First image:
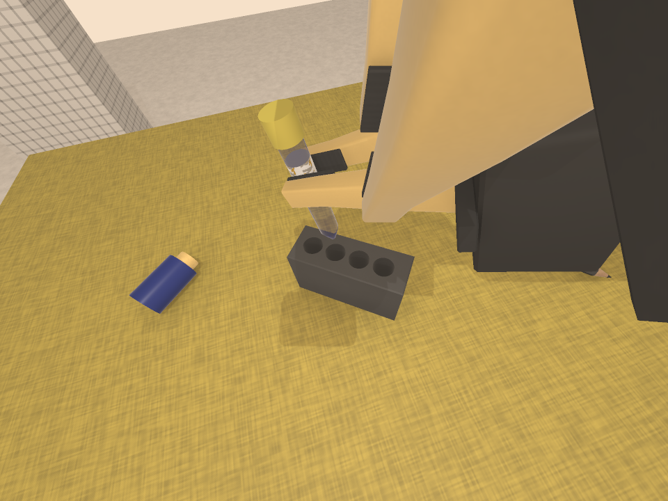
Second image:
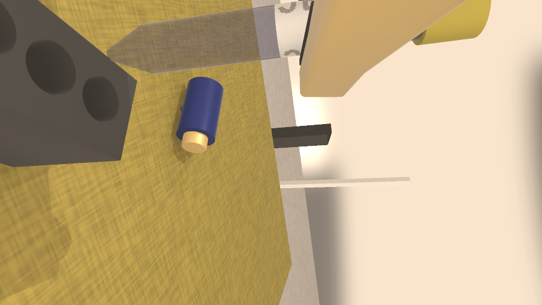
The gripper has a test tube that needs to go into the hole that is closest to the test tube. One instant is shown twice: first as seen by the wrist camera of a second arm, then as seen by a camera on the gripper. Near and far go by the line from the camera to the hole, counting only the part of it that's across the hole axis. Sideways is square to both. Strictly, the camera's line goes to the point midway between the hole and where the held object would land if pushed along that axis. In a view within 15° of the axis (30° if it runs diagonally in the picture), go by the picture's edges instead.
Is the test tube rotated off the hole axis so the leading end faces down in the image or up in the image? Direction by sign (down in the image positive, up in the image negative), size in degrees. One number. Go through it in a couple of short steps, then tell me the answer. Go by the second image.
Leading end at (110, 55)
50 mm back along its center line: (289, 30)
If it were straight, that would be at (284, 24)
The difference has a component of 6.3 px down in the image
At about 4.32 px/mm, that's 6.3 / 4.32 = 1.5 mm
Its rear end leans asin(1.5 / 50) = 2° that way, so its leading end points up in the image
Final answer: -2

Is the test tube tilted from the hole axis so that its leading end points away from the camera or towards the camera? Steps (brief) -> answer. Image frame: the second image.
If it were straight, the test tube would be seen about 50° from end-on
It's seen about 60° from end-on
Its rear end leans 60 - 50 = 10° away from the camera, so its leading end points towards the camera
Final answer: towards
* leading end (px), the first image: (333, 237)
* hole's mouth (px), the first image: (335, 252)
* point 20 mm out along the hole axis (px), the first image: (333, 237)
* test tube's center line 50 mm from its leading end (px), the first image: (310, 187)
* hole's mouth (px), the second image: (52, 67)
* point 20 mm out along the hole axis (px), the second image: (107, 58)
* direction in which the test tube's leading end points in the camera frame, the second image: [-0.99, 0.09, 0.12]
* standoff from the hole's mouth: 20.8 mm
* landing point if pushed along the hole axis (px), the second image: (52, 65)
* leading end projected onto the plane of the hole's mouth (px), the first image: (335, 253)

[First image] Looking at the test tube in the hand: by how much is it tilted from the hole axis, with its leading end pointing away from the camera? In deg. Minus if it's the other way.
1
